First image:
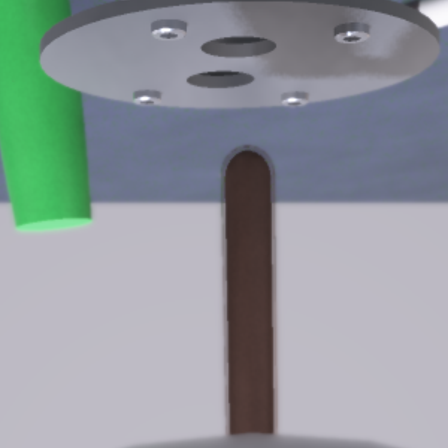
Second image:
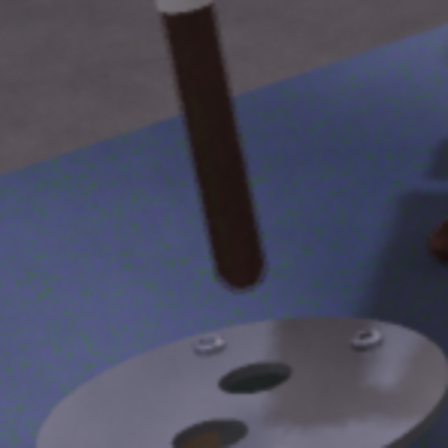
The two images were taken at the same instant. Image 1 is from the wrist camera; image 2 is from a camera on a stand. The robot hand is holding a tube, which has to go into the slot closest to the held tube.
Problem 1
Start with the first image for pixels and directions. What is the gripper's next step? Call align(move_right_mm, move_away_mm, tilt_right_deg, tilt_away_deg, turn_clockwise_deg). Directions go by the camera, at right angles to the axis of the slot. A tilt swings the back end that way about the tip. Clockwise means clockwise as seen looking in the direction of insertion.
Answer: align(-1.1, 0.6, 0, 0, 0)
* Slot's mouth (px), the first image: (238, 47)
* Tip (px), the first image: (247, 145)
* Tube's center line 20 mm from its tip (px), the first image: (249, 273)
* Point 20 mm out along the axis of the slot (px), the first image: (240, 177)
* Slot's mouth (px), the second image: (255, 377)
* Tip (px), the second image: (245, 290)
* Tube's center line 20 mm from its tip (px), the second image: (221, 176)
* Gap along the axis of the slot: 15 mm
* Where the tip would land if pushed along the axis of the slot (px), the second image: (262, 375)
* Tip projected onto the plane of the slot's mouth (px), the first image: (245, 46)
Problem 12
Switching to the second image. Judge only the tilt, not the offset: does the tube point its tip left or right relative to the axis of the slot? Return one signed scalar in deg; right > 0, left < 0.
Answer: +0.1
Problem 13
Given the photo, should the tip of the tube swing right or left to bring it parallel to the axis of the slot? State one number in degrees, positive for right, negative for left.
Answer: -0.1
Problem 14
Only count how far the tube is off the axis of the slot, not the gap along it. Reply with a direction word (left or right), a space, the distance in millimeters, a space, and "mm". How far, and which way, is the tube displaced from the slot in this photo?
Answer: right 1 mm
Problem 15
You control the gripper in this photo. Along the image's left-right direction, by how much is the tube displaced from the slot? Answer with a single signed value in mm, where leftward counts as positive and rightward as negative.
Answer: -1 mm
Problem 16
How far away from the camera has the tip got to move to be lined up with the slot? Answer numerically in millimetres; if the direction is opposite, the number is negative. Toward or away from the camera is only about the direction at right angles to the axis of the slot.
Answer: 0
